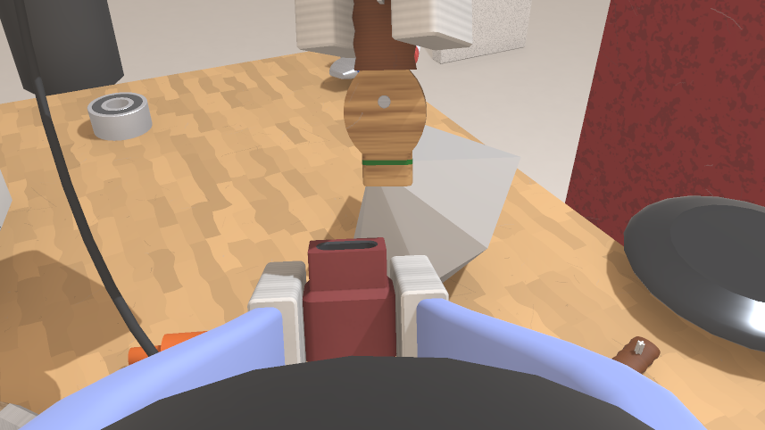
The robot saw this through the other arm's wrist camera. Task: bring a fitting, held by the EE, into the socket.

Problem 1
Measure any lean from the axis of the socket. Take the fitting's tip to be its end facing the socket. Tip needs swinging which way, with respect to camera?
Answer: Away from the camera.
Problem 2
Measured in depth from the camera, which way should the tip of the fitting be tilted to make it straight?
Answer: Away from the camera
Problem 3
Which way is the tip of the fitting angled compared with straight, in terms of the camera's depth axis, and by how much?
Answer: Toward the camera, 1.8°
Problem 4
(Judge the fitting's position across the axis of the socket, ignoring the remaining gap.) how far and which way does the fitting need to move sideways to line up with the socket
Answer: 8 mm left
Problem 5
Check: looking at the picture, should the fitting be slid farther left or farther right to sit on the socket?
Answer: Farther left
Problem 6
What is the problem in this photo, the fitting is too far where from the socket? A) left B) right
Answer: B
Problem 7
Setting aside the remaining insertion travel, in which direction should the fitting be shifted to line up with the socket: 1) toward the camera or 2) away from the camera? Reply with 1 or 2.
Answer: 1
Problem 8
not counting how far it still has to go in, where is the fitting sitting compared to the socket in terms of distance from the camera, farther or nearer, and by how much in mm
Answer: farther, 3 mm
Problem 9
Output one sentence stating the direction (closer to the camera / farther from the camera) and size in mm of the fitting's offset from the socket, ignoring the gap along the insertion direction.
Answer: The fitting is 3 mm farther from the camera.
